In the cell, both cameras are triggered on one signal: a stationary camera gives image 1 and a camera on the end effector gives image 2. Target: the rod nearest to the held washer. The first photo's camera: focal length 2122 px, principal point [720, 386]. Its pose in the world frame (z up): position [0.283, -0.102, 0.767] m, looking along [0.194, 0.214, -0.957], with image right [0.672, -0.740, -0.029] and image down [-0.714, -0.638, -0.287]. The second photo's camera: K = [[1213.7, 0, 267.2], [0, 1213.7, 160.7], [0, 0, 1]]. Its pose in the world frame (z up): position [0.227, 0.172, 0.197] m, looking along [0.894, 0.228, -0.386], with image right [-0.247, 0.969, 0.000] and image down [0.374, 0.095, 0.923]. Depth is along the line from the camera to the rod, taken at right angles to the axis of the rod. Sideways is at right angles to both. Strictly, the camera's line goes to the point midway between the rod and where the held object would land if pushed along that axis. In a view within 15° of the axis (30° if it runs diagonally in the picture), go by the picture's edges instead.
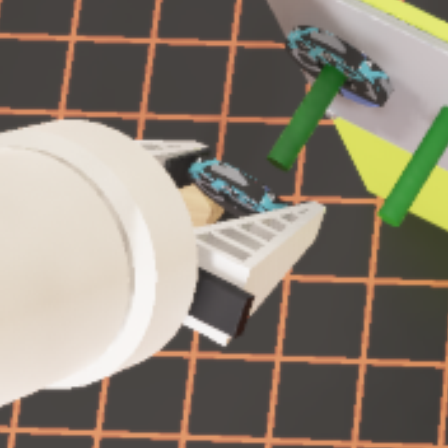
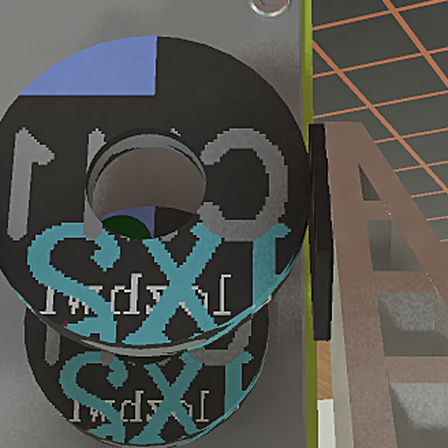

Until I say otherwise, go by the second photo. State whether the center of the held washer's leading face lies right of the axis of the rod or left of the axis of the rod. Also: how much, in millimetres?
Right, 4.9 mm
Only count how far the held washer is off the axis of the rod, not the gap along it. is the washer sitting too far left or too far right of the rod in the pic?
too far right
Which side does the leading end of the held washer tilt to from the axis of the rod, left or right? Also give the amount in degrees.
0°
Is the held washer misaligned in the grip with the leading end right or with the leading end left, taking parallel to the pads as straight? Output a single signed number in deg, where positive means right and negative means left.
0
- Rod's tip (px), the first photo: [277, 164]
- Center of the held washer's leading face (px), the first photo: [247, 189]
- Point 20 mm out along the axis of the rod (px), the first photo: [244, 217]
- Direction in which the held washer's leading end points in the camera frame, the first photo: [0.47, -0.85, 0.25]
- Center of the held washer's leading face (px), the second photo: [150, 200]
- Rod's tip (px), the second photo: [120, 245]
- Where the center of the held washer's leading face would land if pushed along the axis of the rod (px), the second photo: [158, 232]
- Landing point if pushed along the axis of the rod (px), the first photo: [266, 160]
